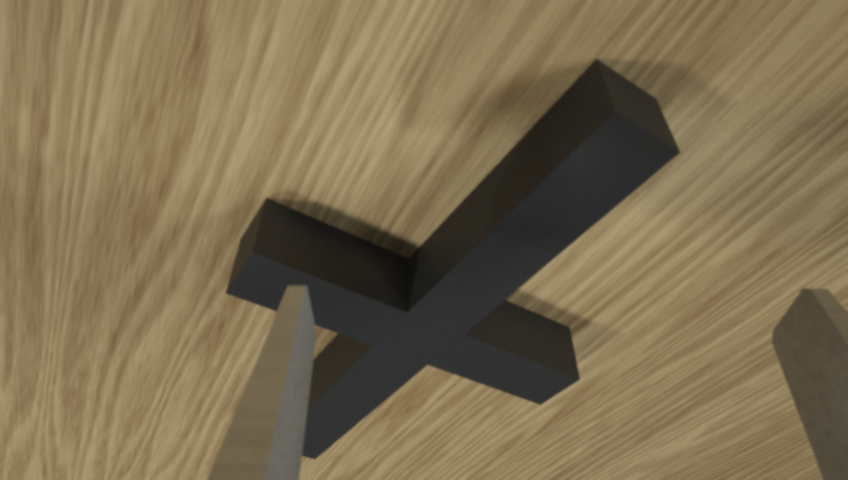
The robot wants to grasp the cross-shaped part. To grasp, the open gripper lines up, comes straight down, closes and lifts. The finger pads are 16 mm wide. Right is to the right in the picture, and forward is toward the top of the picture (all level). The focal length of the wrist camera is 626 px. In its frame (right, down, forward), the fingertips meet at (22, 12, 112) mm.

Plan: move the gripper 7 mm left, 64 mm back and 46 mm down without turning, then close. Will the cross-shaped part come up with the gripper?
Yes.
